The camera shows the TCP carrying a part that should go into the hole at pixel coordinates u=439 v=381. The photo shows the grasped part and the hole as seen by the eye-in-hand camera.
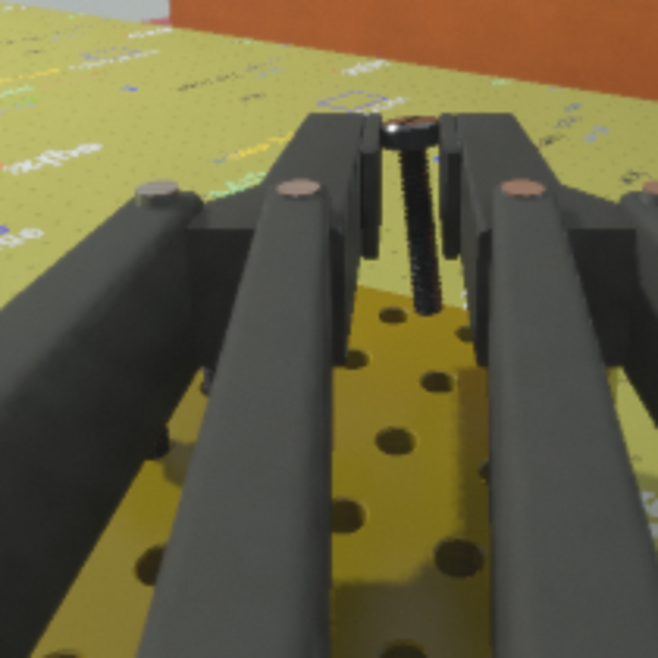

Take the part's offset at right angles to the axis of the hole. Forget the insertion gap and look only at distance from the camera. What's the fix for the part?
Move it toward the camera.

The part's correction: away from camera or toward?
Toward the camera.

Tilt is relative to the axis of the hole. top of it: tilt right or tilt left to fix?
right

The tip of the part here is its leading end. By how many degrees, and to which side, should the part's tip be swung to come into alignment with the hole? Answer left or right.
6 degrees, left

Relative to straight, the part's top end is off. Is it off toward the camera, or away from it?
away

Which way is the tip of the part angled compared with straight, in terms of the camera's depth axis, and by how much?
Toward the camera, 6°

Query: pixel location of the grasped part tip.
(428, 310)

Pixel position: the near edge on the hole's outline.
(439, 392)

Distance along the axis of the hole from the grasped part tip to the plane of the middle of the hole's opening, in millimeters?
9 mm

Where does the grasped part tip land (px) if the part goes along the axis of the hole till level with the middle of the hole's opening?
(428, 361)

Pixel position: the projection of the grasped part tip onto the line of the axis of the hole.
(439, 329)
